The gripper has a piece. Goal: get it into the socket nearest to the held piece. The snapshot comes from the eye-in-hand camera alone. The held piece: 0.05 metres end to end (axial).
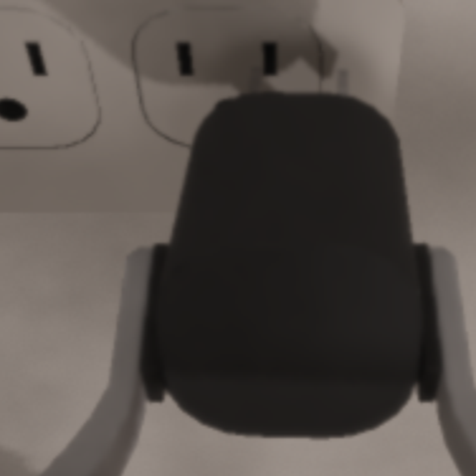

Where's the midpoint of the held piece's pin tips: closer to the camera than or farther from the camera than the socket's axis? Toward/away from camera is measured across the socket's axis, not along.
farther
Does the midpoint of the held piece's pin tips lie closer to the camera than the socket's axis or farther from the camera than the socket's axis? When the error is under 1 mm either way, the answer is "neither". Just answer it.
farther
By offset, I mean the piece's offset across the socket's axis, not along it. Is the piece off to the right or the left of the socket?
It's off to the right.
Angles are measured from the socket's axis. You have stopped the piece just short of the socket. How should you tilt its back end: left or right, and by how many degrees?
Right, 2°
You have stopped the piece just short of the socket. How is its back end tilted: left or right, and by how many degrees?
Left, 2°
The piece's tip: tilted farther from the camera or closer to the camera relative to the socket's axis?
farther
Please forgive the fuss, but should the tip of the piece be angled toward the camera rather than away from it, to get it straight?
Yes
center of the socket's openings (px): (229, 83)
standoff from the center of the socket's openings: 4.3 mm
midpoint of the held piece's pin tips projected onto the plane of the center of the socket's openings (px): (298, 95)
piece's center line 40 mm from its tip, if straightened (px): (300, 353)
